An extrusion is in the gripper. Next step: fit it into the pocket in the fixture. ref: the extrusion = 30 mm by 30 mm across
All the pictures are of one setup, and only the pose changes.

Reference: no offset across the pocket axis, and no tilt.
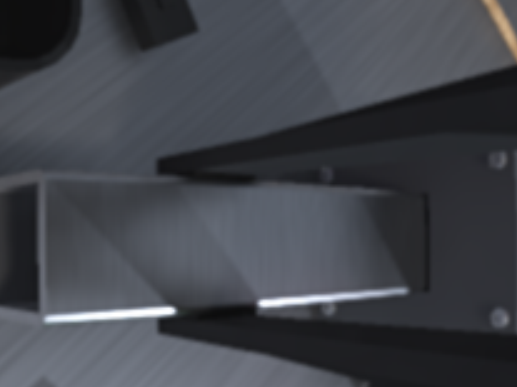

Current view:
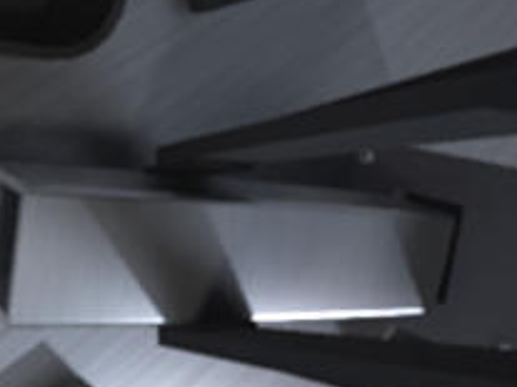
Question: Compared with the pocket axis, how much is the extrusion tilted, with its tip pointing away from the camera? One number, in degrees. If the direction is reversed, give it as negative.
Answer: -5

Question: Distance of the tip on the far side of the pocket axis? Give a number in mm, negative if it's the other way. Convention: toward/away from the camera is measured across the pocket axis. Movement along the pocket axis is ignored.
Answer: +1

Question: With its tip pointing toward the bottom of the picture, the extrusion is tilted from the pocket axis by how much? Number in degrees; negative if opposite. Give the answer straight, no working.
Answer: +1

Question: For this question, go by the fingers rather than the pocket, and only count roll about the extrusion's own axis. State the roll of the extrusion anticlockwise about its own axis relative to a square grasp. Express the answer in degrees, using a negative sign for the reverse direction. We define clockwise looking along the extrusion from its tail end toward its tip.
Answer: -16

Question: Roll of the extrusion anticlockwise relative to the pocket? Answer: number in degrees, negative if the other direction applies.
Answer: -2

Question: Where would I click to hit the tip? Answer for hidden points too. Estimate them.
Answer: (408,252)

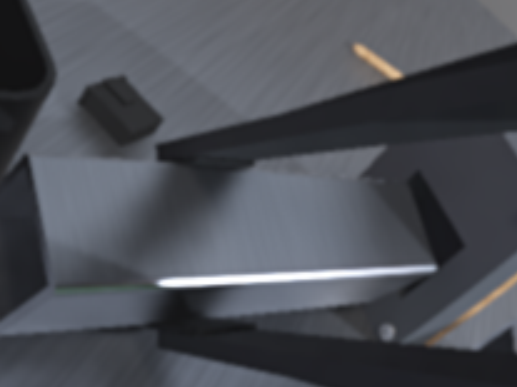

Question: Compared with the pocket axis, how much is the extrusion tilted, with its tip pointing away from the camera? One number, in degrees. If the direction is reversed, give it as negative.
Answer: 0

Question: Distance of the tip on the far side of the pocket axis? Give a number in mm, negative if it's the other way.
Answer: +3

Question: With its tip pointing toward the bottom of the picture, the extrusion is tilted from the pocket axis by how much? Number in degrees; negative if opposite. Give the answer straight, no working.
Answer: 0

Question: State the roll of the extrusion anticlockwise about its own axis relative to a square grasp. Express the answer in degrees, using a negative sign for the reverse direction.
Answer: +22

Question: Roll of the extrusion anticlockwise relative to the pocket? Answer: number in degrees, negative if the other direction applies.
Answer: -13

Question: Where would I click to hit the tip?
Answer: (386,243)
